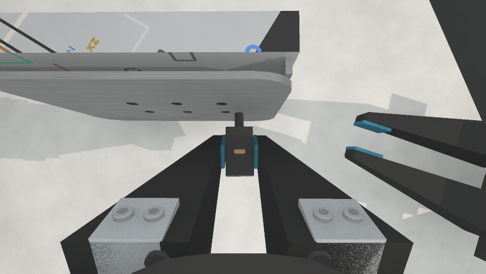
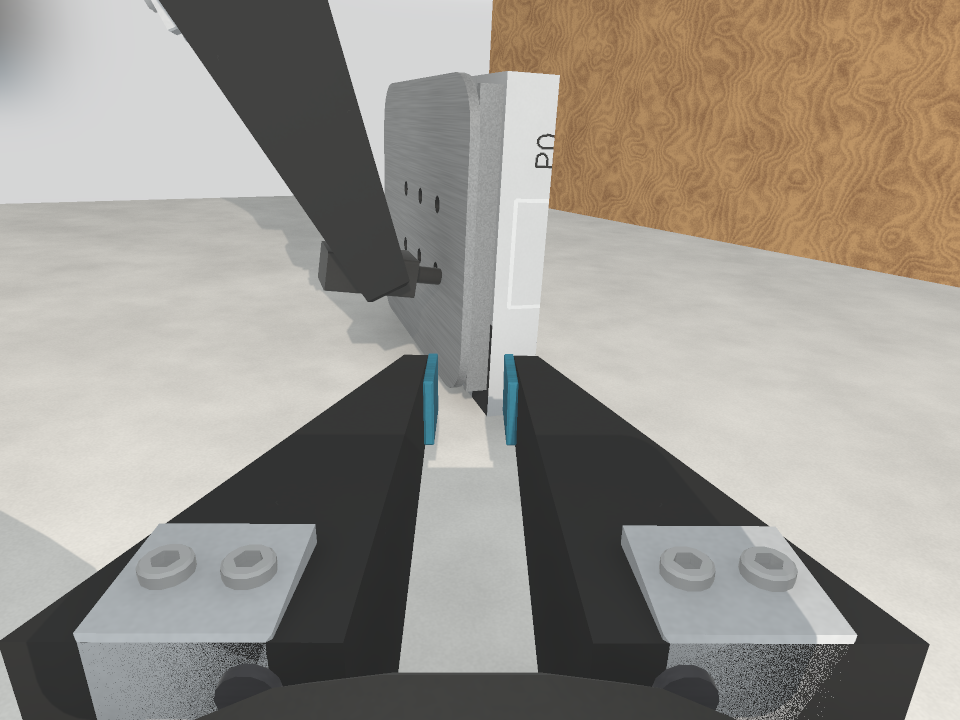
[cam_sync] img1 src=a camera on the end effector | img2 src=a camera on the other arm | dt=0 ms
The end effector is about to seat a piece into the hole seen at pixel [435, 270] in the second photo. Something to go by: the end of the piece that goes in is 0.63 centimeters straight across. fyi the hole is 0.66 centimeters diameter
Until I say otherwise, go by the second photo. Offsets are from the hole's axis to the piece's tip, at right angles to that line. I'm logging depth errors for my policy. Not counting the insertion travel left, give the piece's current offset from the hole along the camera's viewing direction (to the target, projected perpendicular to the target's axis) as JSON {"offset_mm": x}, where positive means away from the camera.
{"offset_mm": -9.0}

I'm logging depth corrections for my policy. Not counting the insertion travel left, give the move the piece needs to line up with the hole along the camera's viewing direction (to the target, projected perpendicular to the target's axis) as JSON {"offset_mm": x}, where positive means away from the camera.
{"offset_mm": 9.0}

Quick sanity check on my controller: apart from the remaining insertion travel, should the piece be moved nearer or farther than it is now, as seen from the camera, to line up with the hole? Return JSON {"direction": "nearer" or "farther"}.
{"direction": "farther"}

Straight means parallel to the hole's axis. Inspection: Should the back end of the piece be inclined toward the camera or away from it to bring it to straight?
The back end should be inclined 3° away from the camera.

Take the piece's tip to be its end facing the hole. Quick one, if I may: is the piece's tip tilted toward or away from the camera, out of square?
Away

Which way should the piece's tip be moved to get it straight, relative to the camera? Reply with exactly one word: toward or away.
toward

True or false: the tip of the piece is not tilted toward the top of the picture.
True

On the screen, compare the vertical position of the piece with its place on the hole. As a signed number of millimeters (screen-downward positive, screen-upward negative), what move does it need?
-2.5 mm
